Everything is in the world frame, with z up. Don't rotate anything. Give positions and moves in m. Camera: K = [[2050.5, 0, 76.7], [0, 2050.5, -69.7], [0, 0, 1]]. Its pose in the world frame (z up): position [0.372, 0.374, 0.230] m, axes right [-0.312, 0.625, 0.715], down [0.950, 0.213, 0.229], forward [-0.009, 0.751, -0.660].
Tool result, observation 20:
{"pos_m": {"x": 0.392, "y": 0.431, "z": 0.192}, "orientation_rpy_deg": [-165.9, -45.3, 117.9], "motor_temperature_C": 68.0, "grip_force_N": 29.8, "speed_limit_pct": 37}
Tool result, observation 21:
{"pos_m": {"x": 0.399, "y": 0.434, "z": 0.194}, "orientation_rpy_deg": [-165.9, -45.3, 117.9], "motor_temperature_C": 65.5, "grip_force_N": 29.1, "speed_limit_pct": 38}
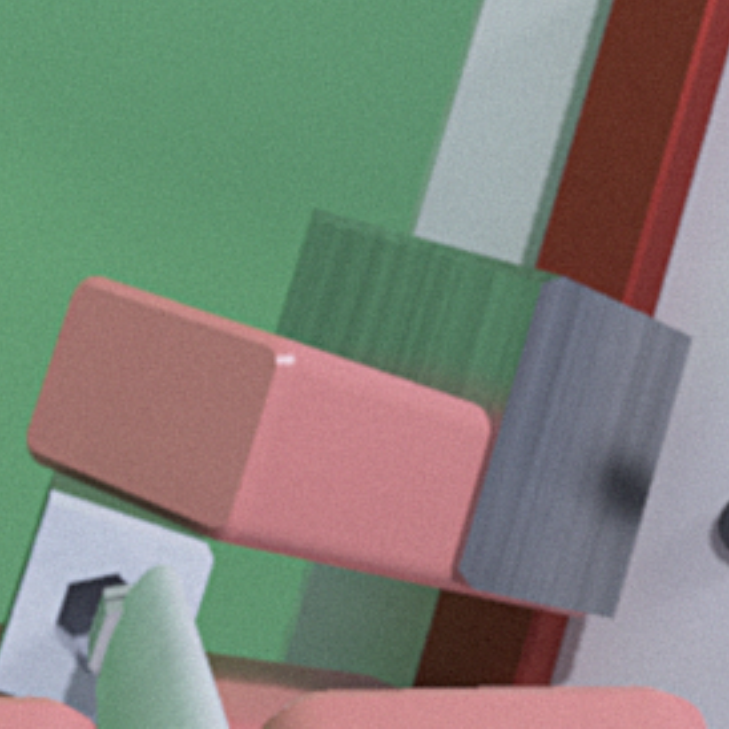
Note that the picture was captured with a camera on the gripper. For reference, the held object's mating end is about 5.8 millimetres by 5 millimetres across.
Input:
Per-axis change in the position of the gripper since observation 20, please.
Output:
{"x": 0.007, "y": 0.003, "z": 0.002}

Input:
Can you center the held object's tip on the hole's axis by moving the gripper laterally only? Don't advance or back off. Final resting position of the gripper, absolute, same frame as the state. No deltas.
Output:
{"x": 0.400, "y": 0.433, "z": 0.193}

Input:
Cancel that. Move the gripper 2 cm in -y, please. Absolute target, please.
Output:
{"x": 0.399, "y": 0.414, "z": 0.194}
